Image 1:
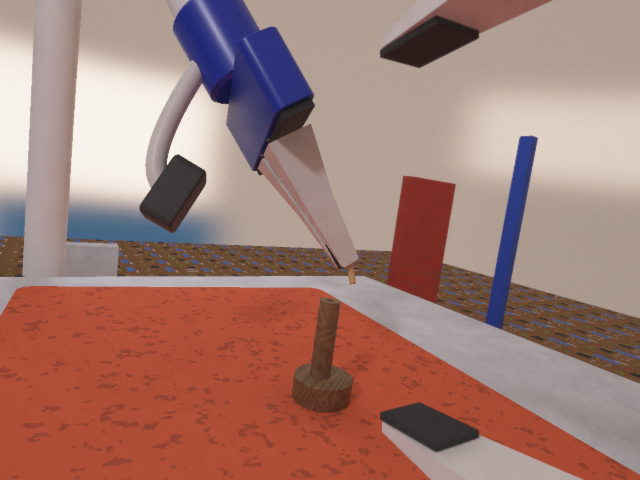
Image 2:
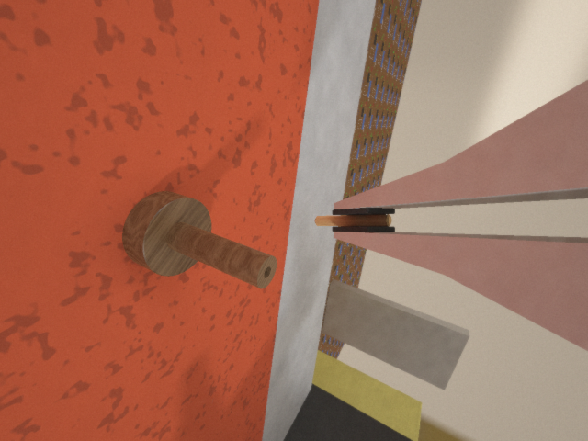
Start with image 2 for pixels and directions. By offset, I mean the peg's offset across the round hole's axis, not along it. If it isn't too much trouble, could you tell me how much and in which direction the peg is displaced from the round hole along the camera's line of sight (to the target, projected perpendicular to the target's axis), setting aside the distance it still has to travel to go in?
18 mm away from the camera
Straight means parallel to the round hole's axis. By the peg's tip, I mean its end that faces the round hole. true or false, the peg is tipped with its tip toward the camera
false
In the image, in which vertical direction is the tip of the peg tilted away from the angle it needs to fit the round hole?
Down
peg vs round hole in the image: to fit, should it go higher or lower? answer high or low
low
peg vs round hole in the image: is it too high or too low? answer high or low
high
